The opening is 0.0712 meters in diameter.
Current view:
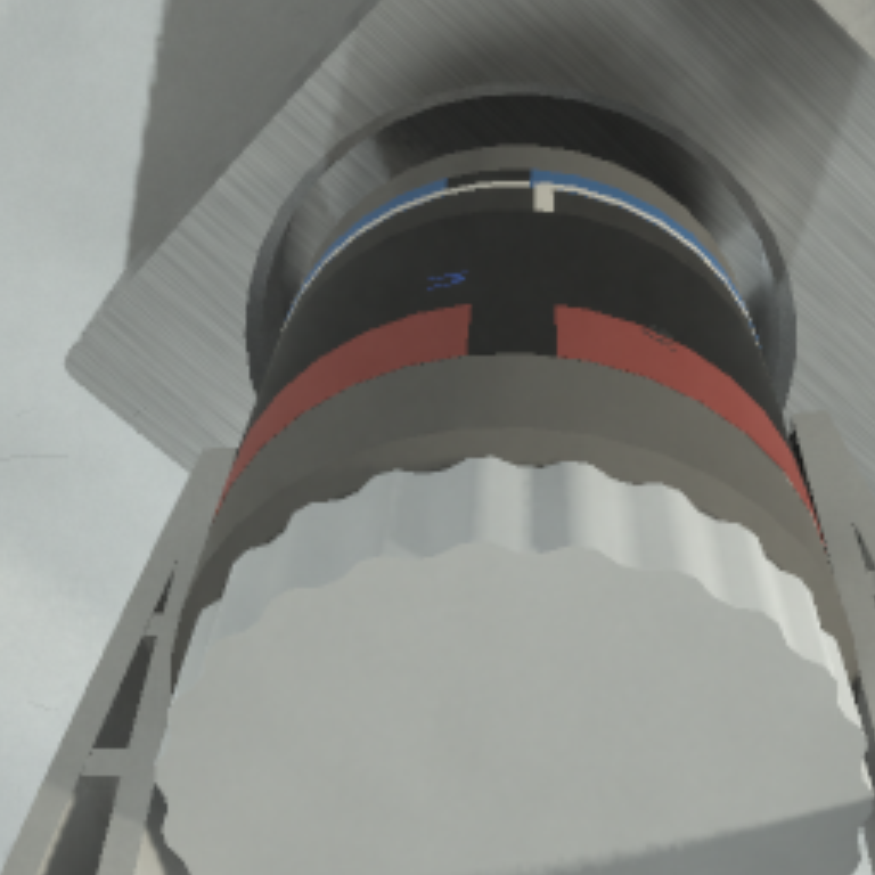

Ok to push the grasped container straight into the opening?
Yes. It's lined up and straight, so push it straight in.
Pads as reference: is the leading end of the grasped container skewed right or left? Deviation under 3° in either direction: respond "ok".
ok
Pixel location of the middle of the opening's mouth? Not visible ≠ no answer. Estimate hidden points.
(520,352)
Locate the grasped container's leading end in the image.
(520,360)
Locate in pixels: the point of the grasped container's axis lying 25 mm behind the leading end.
(518,453)
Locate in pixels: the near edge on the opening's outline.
(530,98)
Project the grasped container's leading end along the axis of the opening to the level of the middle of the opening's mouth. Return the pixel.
(520,355)
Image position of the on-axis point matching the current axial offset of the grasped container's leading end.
(520,357)
